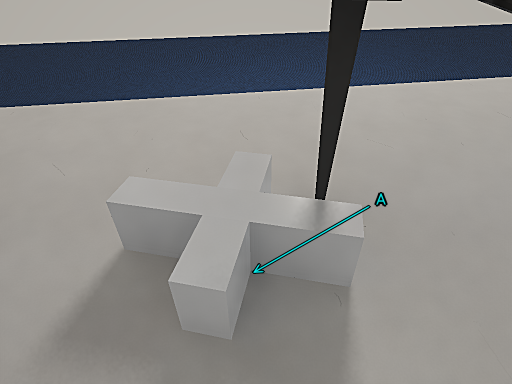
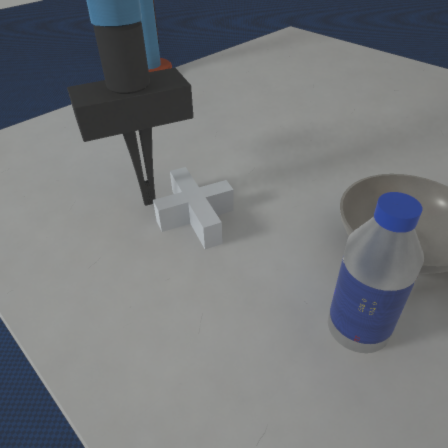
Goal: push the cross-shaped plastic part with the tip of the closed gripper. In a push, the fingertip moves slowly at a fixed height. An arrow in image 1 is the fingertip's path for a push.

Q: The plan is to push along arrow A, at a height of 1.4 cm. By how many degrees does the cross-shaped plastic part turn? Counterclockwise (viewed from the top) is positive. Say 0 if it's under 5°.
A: -42
